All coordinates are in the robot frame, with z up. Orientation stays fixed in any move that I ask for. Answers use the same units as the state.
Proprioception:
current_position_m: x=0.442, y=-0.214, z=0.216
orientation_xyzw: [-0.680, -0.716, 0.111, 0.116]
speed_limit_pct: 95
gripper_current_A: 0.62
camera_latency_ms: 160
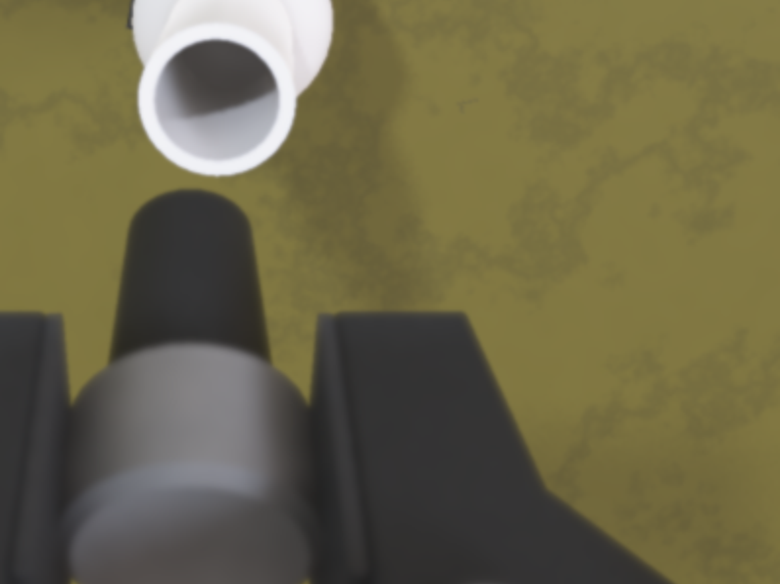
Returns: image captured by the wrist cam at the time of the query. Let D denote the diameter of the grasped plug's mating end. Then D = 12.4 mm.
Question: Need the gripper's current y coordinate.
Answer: -0.214
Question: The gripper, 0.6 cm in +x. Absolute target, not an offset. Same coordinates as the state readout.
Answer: x=0.448, y=-0.214, z=0.216
